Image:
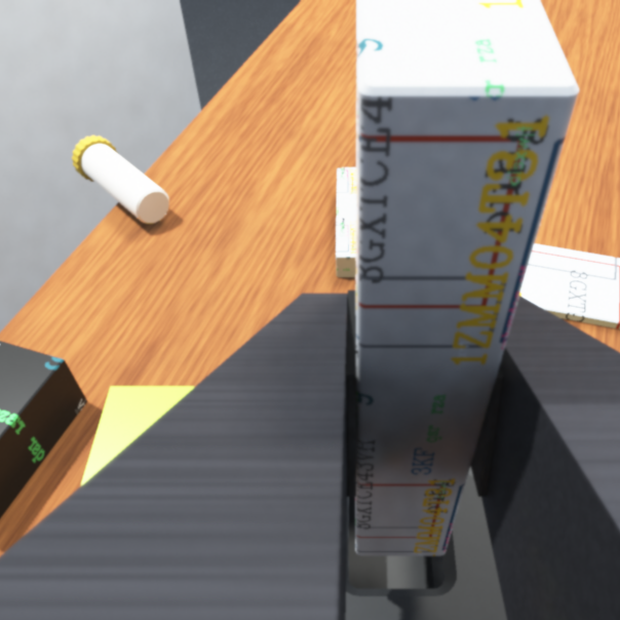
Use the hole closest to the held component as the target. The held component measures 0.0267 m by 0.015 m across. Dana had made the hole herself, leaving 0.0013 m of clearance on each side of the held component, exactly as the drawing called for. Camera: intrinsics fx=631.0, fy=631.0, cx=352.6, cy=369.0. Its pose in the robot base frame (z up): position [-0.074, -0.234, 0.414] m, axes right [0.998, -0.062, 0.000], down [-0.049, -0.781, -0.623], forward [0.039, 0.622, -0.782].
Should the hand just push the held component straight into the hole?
Yes. It's lined up and straight, so push it straight in.
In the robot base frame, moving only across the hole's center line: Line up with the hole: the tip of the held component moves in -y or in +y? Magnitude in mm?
0.5 mm +y
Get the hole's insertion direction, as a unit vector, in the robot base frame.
[0.00, 0.00, -1.00]
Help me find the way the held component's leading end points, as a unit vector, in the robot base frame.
[0.00, 0.00, -1.00]
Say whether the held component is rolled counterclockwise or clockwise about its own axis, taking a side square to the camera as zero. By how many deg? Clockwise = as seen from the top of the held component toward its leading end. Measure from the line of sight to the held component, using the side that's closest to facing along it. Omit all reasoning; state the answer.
8° counterclockwise
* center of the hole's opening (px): (393, 509)
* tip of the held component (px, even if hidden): (397, 484)
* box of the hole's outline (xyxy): [347, 443, 446, 584]
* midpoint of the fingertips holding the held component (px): (406, 343)
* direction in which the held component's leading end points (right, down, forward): [0.00, 0.62, 0.78]
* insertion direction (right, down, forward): [0.00, 0.62, 0.78]
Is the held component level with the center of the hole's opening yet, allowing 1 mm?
no
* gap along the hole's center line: 10.7 mm
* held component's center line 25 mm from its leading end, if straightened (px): (406, 403)
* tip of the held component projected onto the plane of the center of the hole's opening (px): (394, 511)
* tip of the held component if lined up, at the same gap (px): (396, 482)
